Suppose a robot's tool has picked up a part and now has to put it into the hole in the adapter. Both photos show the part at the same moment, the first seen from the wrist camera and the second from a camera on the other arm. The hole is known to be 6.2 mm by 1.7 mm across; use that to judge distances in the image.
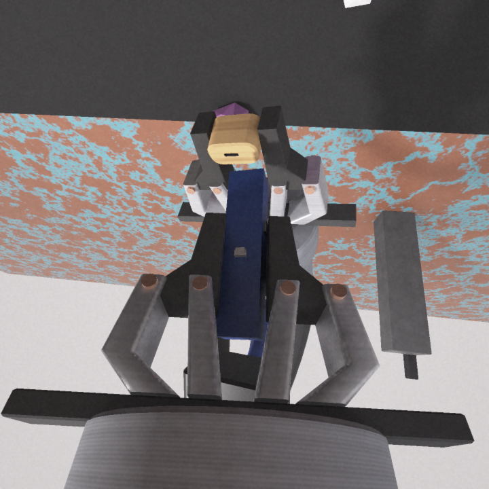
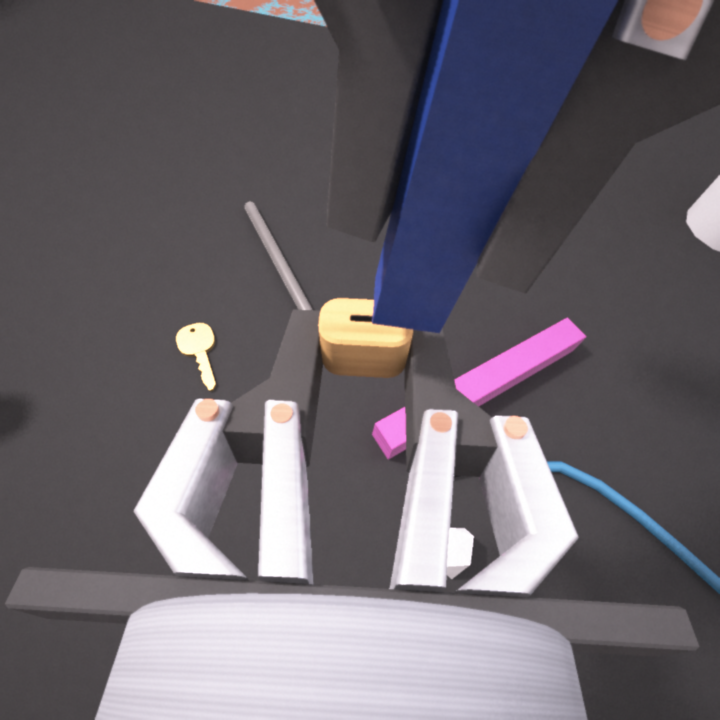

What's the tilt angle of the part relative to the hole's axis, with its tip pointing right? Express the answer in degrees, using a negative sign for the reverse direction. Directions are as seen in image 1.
-6
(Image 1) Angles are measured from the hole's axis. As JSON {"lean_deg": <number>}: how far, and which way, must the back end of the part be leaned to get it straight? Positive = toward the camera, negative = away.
{"lean_deg": -2}
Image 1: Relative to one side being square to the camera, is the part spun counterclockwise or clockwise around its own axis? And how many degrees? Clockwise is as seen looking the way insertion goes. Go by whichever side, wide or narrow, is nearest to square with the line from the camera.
Hard to tell from this view: probably between 10 degrees clockwise and 19 degrees counterclockwise. A closer look or another angle would help.
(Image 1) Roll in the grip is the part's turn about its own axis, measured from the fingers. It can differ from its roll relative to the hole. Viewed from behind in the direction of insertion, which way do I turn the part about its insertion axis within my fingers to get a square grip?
Clockwise
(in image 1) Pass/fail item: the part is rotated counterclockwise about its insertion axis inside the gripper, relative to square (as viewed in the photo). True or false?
True
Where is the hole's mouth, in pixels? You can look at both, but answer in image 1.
(231, 154)
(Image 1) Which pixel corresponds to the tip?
(250, 169)
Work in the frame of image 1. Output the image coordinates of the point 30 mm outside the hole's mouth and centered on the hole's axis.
(218, 217)
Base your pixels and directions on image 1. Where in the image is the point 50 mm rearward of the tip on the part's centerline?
(243, 285)
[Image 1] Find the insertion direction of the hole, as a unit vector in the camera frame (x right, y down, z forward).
[0.16, -0.92, 0.35]
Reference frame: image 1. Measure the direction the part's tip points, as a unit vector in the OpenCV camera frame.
[0.05, -0.93, 0.37]
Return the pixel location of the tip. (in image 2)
(401, 317)
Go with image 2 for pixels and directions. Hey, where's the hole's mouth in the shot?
(363, 318)
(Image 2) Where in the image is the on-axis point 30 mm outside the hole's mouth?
(368, 216)
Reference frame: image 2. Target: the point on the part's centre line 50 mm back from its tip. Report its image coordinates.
(492, 72)
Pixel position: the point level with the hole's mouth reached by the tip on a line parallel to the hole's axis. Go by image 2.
(399, 331)
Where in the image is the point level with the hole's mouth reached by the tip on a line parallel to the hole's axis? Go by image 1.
(251, 158)
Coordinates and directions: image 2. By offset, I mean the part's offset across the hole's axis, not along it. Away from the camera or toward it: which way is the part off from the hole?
toward
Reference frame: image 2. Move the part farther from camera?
Yes
